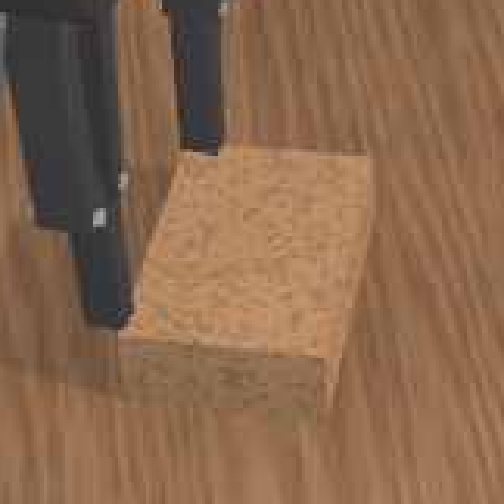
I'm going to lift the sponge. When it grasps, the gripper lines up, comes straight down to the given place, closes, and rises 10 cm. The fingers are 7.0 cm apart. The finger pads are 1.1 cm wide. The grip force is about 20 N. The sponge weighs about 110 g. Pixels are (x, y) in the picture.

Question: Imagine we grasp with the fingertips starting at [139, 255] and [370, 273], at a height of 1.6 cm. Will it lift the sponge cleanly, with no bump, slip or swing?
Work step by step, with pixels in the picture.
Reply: Way in: clear.
The fingers overlap it by 0.9 cm from their tips.
Width at the pads: 5.8 cm
Once gripped, the pads press on it head-on.
Weight: about 110 g
Center of mass: [253, 275], 0.1 cm horizontally from the middle of where it's gripped
The pads can hold that.
Answer: Yes.
